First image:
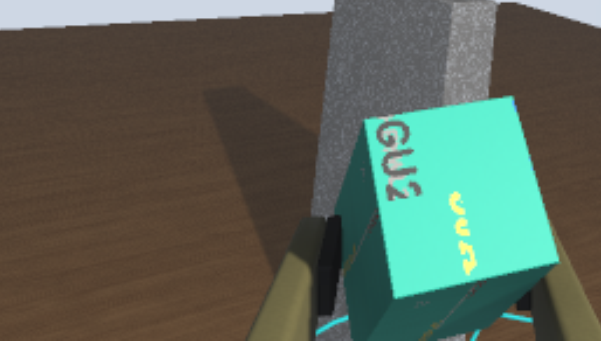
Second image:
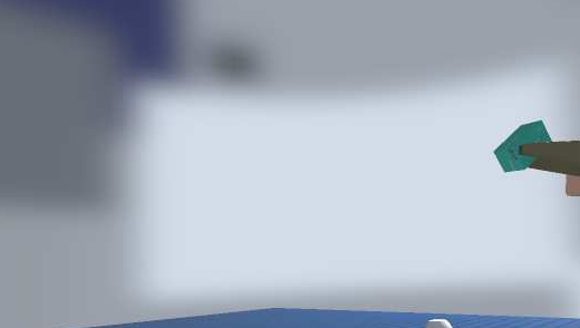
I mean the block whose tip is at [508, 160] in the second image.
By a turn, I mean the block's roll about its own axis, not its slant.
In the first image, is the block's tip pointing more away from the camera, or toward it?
away
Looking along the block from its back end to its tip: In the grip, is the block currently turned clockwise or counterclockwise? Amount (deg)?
counterclockwise, 12 deg
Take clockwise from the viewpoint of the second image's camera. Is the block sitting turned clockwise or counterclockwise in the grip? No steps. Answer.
clockwise
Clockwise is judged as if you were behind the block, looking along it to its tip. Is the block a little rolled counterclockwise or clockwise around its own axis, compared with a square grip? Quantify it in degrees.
counterclockwise, 12 deg
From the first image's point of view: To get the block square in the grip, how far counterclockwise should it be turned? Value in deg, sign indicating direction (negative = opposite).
-12
